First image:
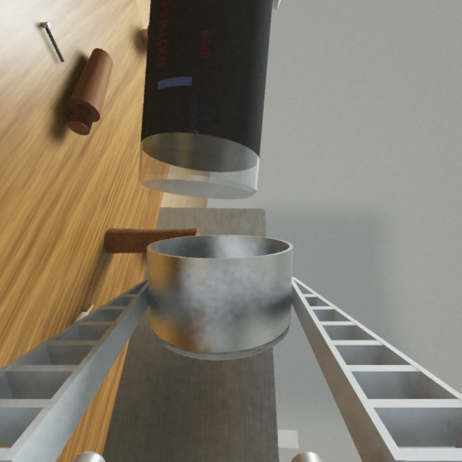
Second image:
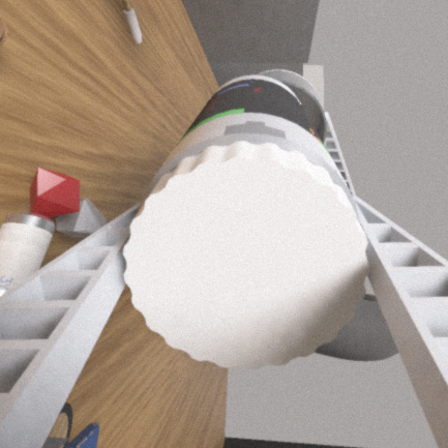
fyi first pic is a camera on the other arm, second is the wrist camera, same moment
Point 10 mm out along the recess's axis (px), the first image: (220, 224)

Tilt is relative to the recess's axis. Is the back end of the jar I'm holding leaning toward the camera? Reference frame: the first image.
No.

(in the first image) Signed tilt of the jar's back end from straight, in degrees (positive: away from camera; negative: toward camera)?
+4°
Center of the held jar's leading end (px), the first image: (199, 191)
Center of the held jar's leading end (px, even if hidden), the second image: (253, 125)
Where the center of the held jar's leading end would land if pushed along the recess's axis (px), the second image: (257, 112)
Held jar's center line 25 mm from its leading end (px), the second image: (253, 137)
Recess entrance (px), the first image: (221, 243)
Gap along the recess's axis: 27.7 mm
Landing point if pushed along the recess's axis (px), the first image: (200, 239)
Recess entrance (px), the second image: (276, 129)
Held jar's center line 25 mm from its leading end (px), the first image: (202, 147)

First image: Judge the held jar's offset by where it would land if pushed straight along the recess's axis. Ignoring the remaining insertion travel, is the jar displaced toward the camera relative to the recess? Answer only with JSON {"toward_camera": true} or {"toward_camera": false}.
{"toward_camera": false}

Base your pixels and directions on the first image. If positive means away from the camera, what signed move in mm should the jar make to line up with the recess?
-14.3 mm
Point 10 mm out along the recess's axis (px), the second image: (275, 134)
